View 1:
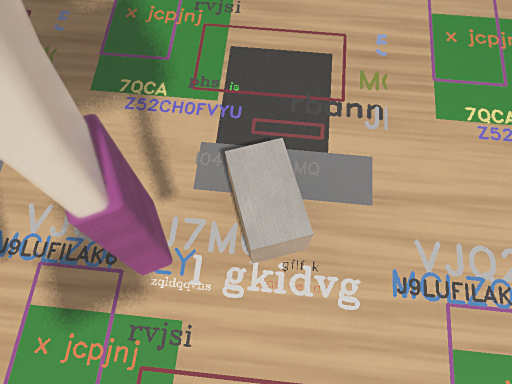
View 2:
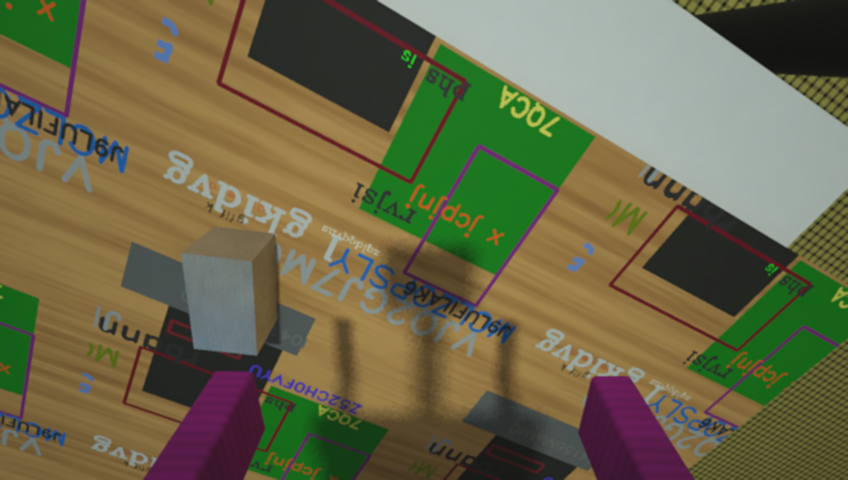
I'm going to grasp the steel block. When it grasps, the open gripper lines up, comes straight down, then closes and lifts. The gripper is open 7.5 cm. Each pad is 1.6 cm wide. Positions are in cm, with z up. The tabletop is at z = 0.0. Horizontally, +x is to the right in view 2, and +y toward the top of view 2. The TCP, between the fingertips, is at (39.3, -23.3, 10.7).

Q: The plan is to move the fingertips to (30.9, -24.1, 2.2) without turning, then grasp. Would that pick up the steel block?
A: Yes

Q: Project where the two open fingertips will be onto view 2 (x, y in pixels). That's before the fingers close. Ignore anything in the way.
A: (141, 261) and (315, 263)

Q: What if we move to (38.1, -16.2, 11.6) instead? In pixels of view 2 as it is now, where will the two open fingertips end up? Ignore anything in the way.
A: (49, 74) and (602, 80)

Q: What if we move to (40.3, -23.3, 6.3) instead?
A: (337, 297) and (564, 300)

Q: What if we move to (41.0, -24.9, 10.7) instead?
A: (339, 450) and (640, 454)
